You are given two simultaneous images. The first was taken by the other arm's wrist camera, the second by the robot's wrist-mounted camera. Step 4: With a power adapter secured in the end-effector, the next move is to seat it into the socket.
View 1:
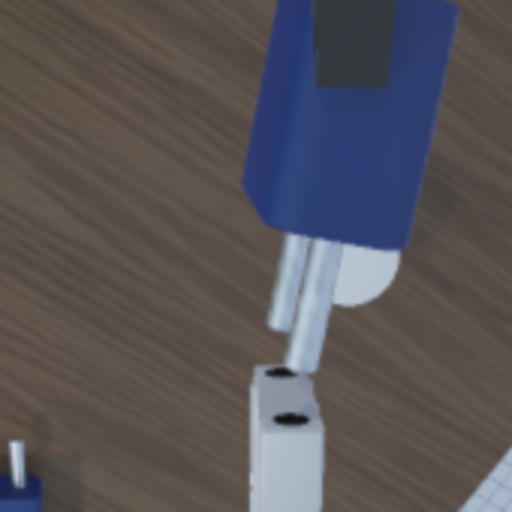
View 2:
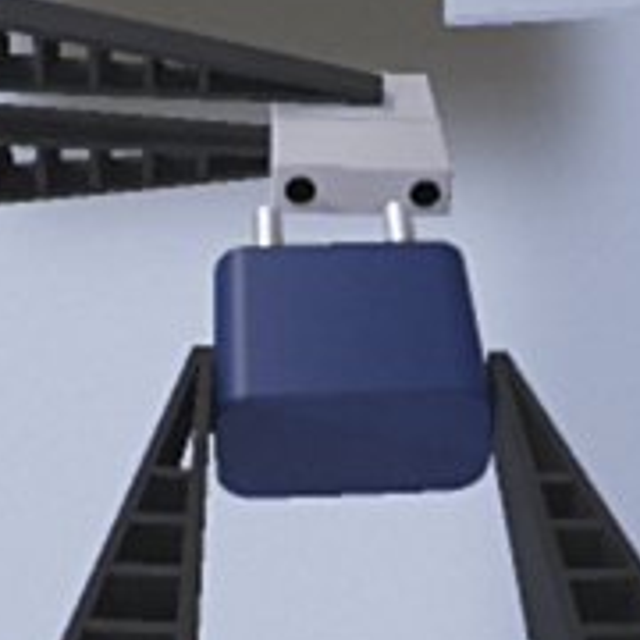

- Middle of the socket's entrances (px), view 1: [286, 395]
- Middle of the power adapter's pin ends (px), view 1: [289, 347]
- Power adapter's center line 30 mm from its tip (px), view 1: [337, 125]
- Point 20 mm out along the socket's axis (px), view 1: [289, 253]
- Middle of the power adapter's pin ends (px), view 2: [332, 214]
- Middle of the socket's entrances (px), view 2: [362, 192]
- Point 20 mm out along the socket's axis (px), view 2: [370, 252]
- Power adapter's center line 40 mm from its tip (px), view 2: [349, 403]
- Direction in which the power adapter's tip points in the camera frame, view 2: [-0.03, -0.51, 0.86]
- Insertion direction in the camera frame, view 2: [-0.01, -0.34, 0.94]
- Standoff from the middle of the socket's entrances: 0.0084 m
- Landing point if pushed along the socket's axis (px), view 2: [330, 190]
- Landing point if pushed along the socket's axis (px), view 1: [287, 407]

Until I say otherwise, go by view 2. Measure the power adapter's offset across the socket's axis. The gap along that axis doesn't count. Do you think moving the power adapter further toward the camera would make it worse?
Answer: Yes

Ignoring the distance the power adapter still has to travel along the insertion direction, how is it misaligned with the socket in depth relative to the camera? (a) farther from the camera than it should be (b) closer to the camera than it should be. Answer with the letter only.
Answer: b

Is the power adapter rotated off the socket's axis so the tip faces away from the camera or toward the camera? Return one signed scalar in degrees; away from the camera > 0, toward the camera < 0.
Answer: -10.9

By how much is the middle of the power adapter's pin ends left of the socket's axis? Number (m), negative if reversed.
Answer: 0.0049

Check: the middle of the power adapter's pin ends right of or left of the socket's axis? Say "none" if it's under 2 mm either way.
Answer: Left

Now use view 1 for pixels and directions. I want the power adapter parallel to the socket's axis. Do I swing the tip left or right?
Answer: Right

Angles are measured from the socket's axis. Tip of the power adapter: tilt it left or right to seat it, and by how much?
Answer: Right by 10.7°

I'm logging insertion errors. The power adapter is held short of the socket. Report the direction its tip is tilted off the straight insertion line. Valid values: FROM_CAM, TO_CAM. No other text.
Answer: TO_CAM
